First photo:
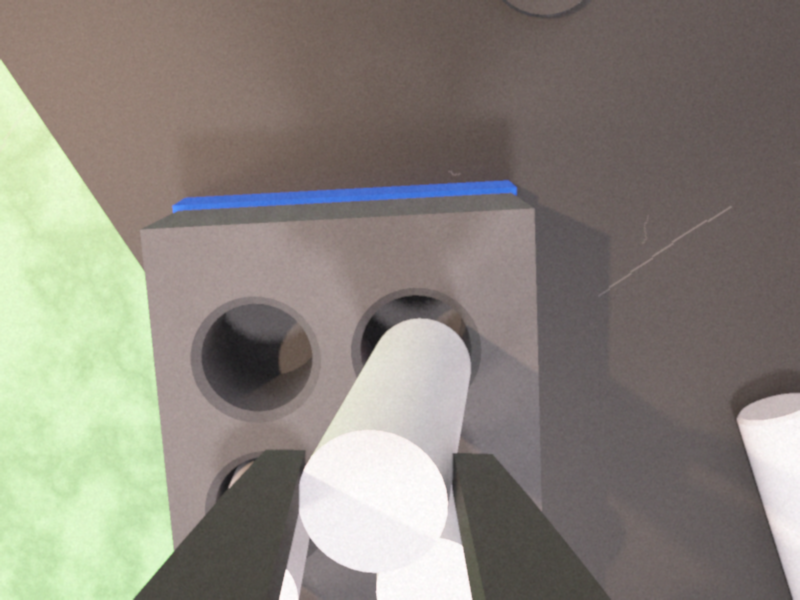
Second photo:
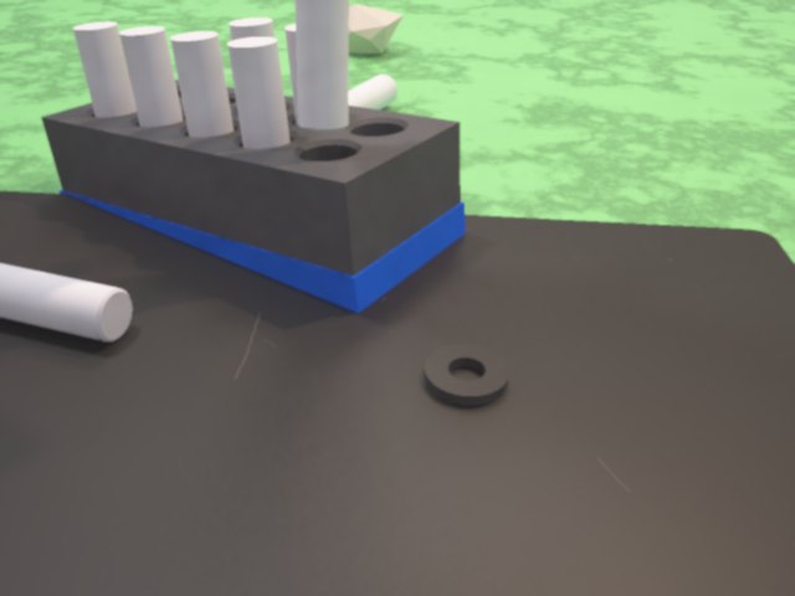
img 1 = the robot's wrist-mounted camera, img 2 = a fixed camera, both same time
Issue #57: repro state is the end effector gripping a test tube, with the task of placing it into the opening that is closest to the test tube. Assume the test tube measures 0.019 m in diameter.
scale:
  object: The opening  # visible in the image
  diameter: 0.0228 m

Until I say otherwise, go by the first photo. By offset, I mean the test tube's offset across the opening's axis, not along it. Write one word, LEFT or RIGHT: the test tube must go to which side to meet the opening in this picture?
LEFT
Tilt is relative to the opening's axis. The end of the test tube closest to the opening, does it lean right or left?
It leans right.
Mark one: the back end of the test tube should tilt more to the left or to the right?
right
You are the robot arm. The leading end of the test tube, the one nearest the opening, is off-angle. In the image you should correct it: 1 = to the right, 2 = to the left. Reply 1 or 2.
2
